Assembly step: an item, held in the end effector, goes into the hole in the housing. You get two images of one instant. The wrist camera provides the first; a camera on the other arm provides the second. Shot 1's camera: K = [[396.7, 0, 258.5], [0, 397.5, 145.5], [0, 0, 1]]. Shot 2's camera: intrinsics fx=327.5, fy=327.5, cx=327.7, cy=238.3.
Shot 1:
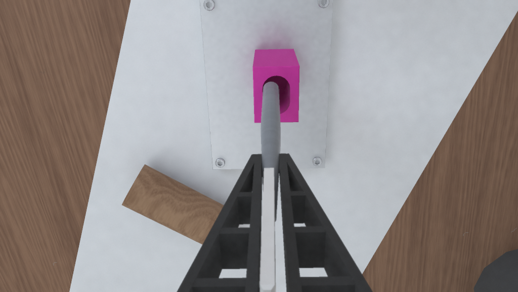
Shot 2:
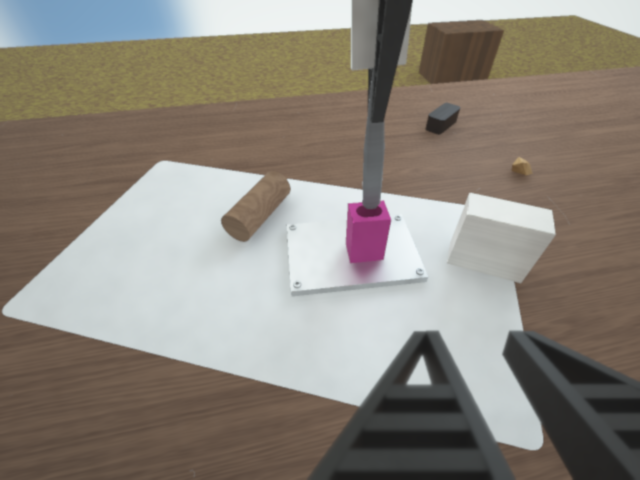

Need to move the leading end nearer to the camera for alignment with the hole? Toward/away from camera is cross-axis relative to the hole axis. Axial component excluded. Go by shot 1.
No

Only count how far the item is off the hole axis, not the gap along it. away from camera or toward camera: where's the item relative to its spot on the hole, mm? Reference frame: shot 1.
toward camera, 2.0 mm

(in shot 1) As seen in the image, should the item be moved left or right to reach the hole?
Right

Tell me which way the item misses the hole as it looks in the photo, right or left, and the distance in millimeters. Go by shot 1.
Left, 2.5 millimeters

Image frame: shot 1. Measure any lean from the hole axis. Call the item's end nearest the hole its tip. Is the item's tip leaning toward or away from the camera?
It's leaning toward the camera.

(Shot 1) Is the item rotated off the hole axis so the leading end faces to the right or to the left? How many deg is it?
1 degree right

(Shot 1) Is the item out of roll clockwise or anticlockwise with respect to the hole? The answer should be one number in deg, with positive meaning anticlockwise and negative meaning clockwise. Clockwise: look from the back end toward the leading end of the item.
0
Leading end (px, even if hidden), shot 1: (271, 92)
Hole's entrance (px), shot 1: (276, 95)
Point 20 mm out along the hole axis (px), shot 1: (277, 108)
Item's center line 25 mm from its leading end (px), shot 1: (270, 111)
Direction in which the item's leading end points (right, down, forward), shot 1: [0.03, -0.45, 0.89]
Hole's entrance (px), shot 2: (369, 210)
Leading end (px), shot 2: (371, 206)
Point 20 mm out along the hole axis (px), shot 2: (371, 189)
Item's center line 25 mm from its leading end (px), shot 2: (372, 180)
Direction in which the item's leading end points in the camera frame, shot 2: [0.05, 0.70, 0.72]
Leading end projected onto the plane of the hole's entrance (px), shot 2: (370, 208)
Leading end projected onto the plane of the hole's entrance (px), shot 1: (271, 91)
